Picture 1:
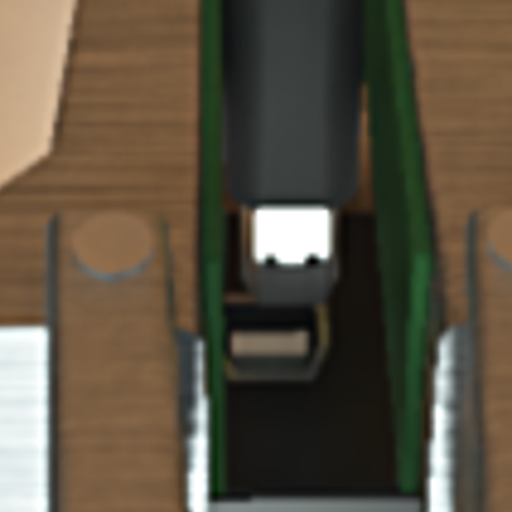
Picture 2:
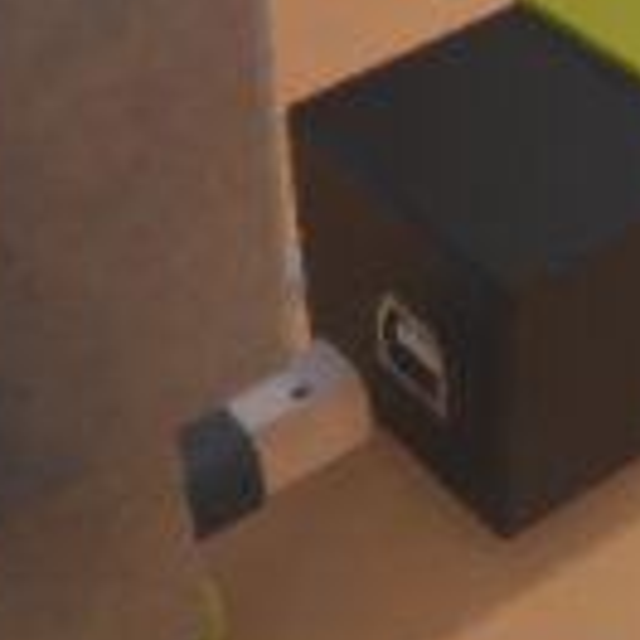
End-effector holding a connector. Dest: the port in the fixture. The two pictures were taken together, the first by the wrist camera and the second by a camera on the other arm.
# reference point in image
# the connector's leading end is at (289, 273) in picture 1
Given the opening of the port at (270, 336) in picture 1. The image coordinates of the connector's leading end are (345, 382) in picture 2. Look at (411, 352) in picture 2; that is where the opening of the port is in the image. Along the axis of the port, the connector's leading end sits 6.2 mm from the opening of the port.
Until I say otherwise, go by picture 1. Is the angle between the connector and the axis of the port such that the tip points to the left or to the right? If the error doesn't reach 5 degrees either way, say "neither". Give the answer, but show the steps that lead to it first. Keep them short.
Tip at (289, 273)
20 mm back along its center line: (291, 94)
If it were straight, that would be at (291, 94)
The difference has a component of 0.0 px to the left
At about 12.52 px/mm, that's 0.0 / 12.52 = 0.0 mm
Its back end leans asin(0.0 / 20) = 0° that way
Final answer: neither
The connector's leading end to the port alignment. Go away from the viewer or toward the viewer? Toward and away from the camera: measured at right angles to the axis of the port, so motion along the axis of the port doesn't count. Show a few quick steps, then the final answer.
Picture 1: tip at (289, 273), port at (270, 336)
Picture 2: tip at (345, 382), port at (411, 352)
Let g be the gap along the axis, d the offset away from picture 1's camera, and s the offset to the right in picture 1
s ≈ 1.6 mm
In picture 1 it looks 5.1 mm out along the axis: 0.66 g + 0.75 d = 5.1
In picture 2 it looks 6.5 mm out along the axis: 0.91 g + 0.32 d + 0.26 s = 6.5
Solving: g = 6.2 mm, d = 1.3 mm
Final answer: Toward
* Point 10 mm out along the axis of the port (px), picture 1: (270, 253)
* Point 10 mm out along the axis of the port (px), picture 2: (319, 401)
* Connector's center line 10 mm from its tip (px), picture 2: (251, 433)
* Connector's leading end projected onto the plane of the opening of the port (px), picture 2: (400, 352)
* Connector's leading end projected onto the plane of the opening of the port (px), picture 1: (289, 324)
